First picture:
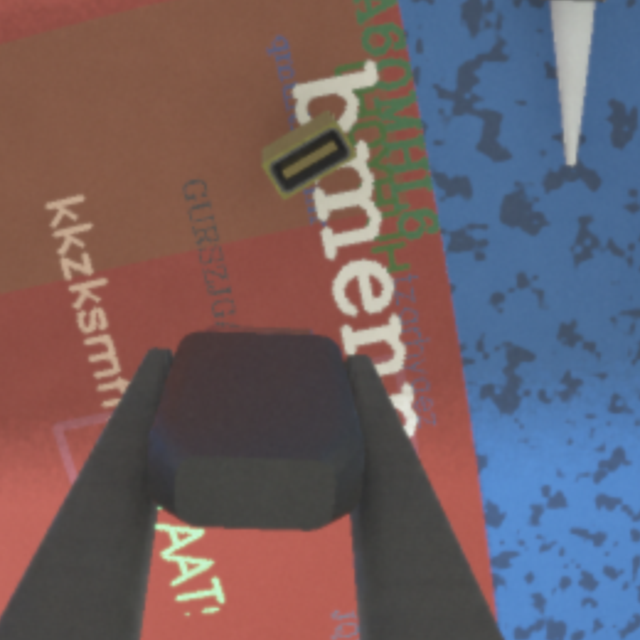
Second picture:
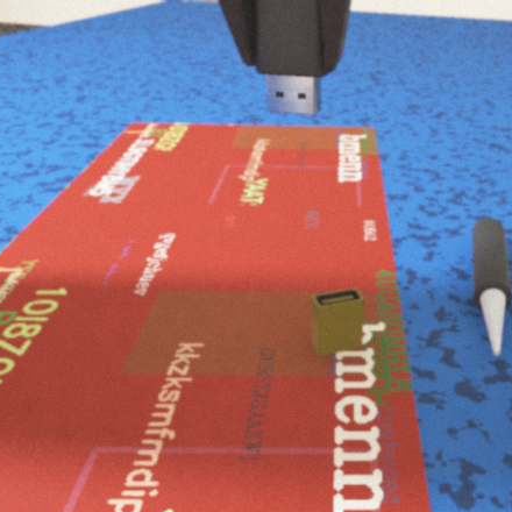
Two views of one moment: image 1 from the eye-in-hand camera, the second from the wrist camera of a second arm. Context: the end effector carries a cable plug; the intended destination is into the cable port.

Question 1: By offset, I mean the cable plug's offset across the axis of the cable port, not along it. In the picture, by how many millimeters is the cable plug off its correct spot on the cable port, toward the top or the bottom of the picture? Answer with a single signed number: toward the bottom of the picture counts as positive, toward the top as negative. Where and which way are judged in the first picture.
+15.5 mm
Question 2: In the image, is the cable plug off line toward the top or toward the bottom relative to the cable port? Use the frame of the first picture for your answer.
Toward the bottom
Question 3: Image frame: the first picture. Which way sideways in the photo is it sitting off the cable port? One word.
left
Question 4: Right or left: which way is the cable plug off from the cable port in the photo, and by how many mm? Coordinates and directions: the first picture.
Left, 11.0 mm
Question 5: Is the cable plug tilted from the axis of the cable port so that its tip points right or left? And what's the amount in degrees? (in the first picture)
Right, 1°
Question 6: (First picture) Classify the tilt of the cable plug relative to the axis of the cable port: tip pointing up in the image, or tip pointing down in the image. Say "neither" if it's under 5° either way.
neither
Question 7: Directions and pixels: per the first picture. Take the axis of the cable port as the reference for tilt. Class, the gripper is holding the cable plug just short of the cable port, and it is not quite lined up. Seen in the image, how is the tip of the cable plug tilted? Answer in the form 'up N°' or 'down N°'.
down 3°
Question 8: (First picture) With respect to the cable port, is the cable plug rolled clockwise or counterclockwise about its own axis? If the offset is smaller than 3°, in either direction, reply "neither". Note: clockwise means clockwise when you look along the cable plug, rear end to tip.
Clockwise
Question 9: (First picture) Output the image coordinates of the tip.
(259, 347)
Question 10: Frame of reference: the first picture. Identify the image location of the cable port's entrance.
(309, 160)
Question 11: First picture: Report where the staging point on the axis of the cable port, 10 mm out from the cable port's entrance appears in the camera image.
(312, 167)
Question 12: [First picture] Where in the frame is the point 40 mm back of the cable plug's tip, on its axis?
(256, 454)
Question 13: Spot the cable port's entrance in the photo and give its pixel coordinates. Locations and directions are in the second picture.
(338, 297)
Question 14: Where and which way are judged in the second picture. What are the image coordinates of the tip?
(294, 111)
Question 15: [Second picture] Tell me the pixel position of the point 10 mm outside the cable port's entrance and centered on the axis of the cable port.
(338, 275)
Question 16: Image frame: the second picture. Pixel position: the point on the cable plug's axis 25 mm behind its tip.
(292, 23)
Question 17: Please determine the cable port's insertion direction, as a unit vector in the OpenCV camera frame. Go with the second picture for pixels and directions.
[-0.02, 0.86, 0.51]
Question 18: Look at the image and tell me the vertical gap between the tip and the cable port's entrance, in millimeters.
76.0 mm
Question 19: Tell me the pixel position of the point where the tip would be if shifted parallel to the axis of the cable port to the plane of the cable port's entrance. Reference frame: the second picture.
(299, 315)
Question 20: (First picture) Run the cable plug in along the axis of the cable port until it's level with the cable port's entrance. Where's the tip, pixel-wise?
(258, 230)
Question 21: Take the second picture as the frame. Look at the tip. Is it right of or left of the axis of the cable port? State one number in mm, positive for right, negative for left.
-14.5
